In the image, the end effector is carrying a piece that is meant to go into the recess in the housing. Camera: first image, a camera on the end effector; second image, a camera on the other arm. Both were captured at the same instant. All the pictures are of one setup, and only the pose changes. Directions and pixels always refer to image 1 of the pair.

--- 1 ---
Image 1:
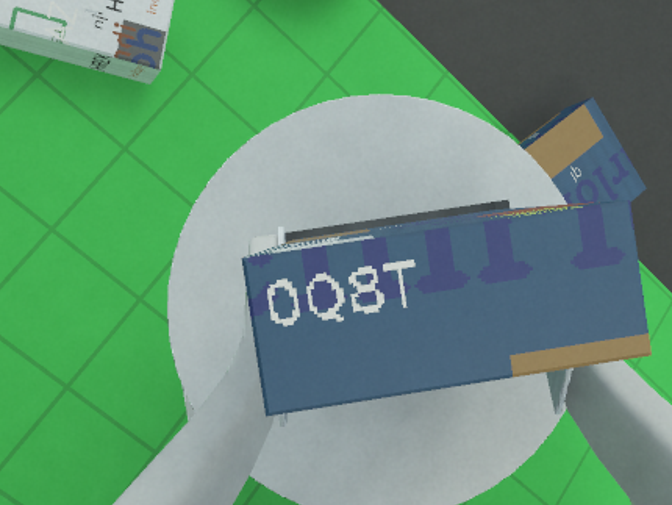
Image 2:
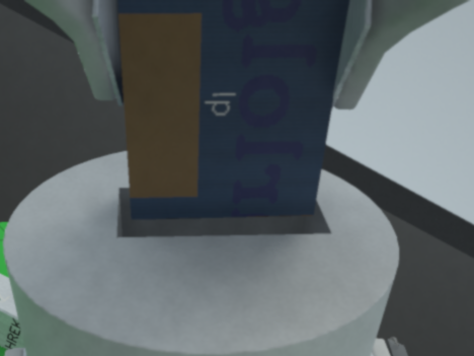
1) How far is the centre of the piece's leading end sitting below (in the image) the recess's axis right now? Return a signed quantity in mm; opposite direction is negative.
-1.3
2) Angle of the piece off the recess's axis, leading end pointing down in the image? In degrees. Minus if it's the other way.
0
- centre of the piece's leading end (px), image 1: (401, 265)
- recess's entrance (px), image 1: (402, 272)

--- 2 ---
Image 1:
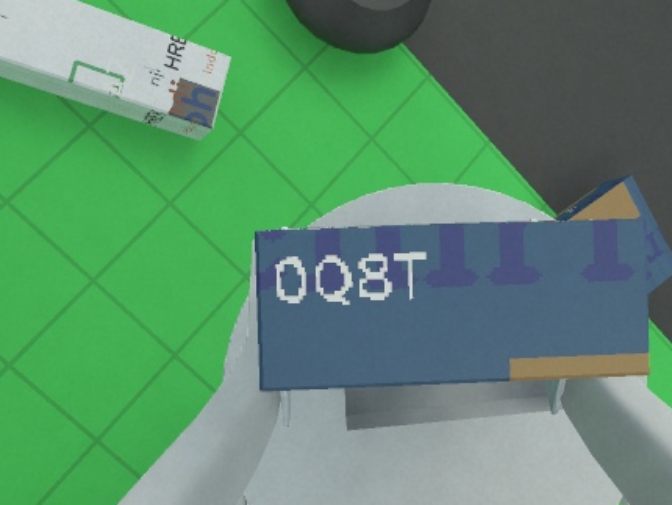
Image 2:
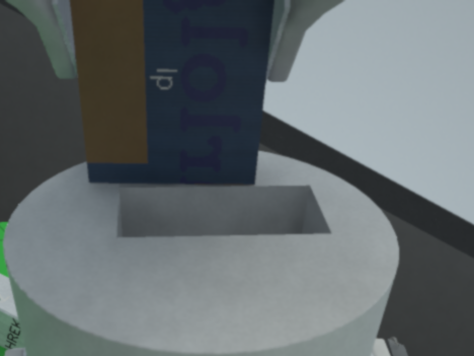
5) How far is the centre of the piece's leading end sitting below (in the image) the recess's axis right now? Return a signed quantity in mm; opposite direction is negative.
-15.9
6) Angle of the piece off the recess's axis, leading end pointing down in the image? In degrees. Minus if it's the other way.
-2
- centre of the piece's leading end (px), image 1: (400, 266)
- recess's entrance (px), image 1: (458, 362)

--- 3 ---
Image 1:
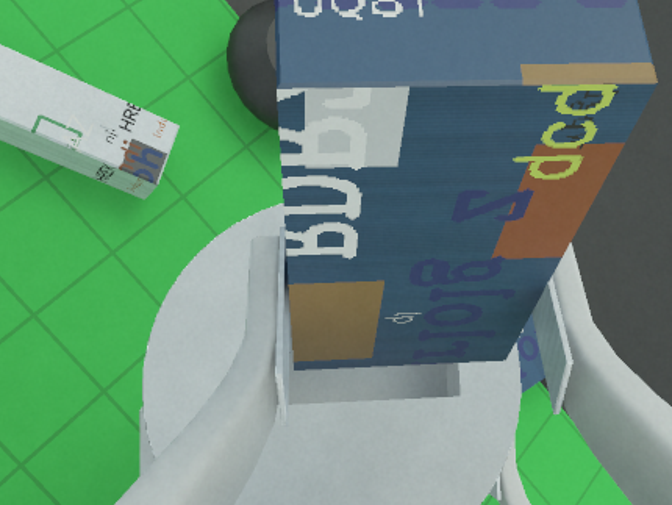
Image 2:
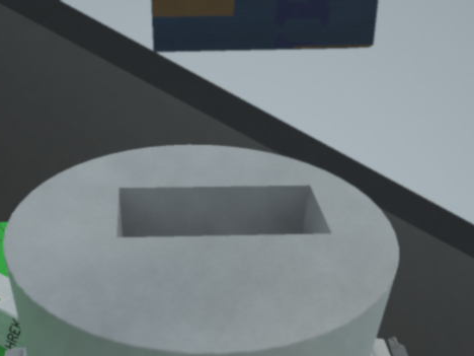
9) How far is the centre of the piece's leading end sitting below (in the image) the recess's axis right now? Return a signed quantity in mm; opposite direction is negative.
-1.9
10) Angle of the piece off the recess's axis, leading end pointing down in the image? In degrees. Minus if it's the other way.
16
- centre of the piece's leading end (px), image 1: (397, 326)
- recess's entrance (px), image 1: (356, 350)

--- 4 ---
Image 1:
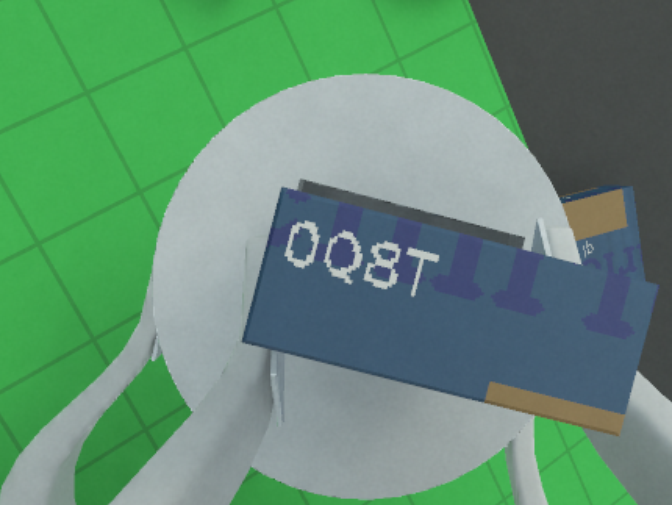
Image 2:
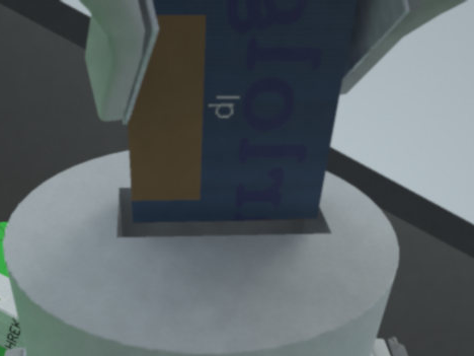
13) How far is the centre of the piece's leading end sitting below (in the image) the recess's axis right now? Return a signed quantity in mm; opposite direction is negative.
0.1
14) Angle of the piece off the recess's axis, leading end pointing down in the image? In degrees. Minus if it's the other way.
0
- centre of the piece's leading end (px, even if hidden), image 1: (401, 264)
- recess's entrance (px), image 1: (399, 263)
